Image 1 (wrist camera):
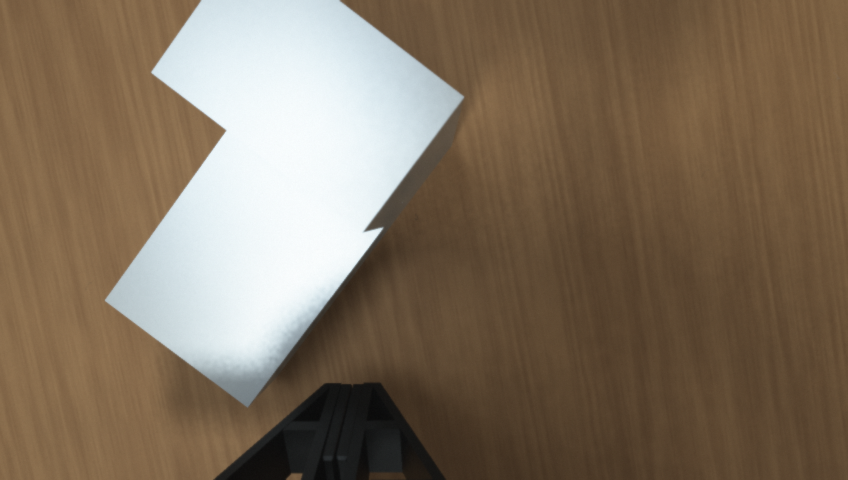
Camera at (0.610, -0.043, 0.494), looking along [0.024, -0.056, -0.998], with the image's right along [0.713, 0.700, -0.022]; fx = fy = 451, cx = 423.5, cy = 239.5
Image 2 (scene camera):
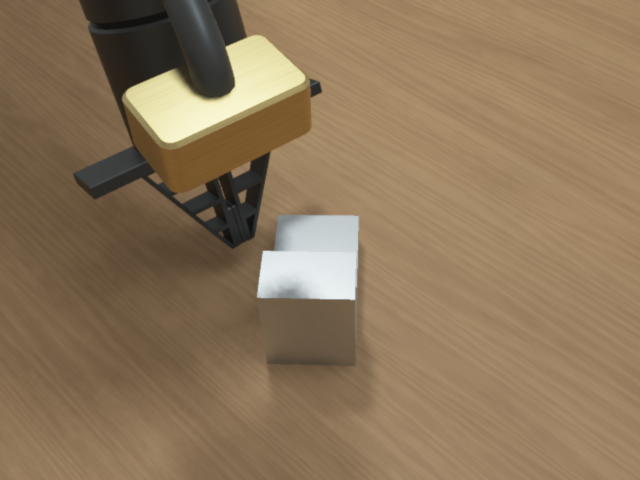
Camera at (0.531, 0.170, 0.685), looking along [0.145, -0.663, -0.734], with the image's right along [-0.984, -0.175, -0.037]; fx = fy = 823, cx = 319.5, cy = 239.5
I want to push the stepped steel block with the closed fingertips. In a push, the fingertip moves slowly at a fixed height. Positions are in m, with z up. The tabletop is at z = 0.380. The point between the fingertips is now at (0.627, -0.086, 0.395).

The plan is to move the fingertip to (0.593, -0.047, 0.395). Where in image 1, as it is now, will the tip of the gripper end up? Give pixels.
(366, 171)

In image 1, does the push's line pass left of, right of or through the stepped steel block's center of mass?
Right of it

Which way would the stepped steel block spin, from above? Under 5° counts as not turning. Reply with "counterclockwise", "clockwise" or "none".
counterclockwise

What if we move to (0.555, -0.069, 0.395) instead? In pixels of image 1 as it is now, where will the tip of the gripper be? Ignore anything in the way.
(172, 120)
